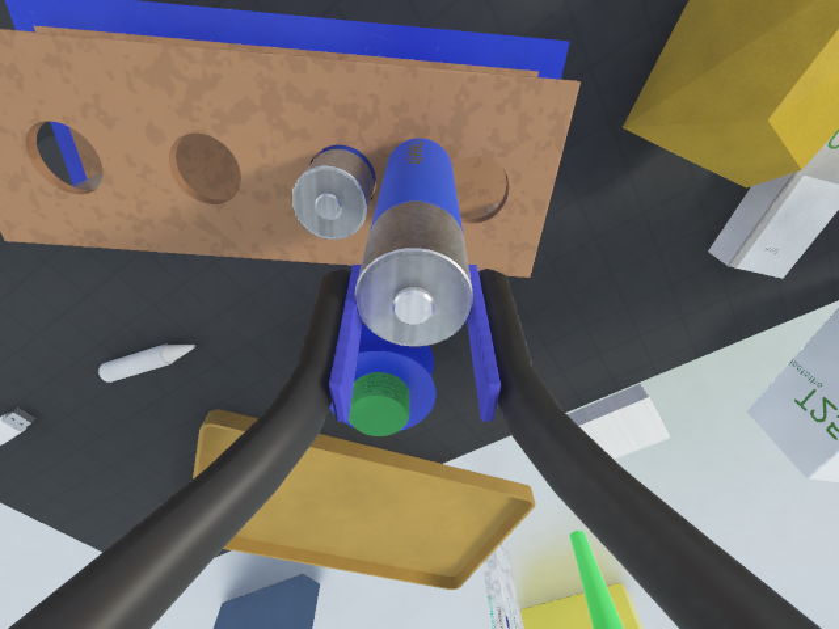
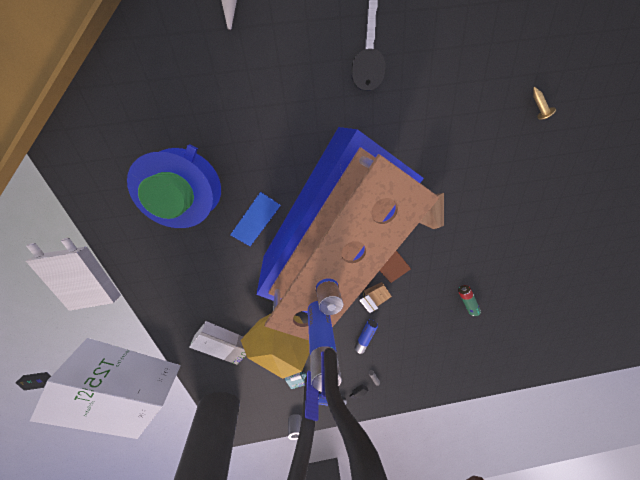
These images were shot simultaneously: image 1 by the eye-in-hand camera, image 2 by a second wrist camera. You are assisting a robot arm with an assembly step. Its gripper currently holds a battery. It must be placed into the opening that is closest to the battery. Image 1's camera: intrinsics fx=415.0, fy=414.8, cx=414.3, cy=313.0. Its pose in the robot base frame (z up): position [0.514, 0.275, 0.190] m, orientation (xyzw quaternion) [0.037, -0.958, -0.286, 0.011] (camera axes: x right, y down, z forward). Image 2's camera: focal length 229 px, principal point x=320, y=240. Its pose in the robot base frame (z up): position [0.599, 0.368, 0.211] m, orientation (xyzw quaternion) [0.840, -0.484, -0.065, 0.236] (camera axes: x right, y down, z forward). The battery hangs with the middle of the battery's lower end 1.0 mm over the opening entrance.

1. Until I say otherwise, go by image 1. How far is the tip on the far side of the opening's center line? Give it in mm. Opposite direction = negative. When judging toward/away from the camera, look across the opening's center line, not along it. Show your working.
Image 1: tip at x=419, y=172, opening at x=475, y=191
Image 2: tip at x=318, y=308, opening at x=303, y=319
Let g be the gap along the axis, d the offset away from image 1's camera, and s the offset to the right in image 1
s ≈ -10.9 mm
In image 1 it looks -8.6 mm out along the axis: 0.32 g + 0.93 d + 0.17 s = -8.6
In image 2 it looks -5.4 mm out along the axis: 0.73 g - 0.16 d + 0.67 s = -5.4
Solving: g = 0.9 mm, d = -7.6 mm
Final answer: -7.6

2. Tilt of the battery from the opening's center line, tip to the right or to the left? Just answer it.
right

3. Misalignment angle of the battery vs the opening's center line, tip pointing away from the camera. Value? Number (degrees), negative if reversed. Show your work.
If it were straight, the battery would be seen about 14° from end-on
It's seen about 17° from end-on
Its back end leans 17 - 14 = 3° further from the camera, so its tip points nearer to the camera
Final answer: -3

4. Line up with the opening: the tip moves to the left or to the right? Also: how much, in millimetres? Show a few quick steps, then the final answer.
Tip at x=419, y=172, opening at x=475, y=191
Gap along the axis ≈ 1.0 mm
Pushed straight in, it lands at x=419, y=171
Its miss has a component of 49.7 px to the left
Scale that way ≈ 4.56 px/mm
Offset = 49.7 / 4.56 = 10.9 mm
Final answer: 10.9 mm right
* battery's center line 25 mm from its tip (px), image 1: x=417, y=218
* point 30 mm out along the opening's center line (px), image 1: x=497, y=246
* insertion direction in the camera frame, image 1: [0.00, -0.55, 0.84]
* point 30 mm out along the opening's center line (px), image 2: x=307, y=359
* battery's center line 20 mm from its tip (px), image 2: x=320, y=332
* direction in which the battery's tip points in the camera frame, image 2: [-0.09, -0.42, 0.90]
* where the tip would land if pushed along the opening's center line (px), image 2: x=318, y=307

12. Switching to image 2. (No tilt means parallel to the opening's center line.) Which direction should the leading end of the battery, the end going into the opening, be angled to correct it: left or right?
left

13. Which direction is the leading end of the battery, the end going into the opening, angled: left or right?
right

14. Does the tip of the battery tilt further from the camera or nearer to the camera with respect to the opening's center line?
further

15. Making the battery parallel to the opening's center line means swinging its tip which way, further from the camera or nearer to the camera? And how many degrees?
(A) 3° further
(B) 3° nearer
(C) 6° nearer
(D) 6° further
B
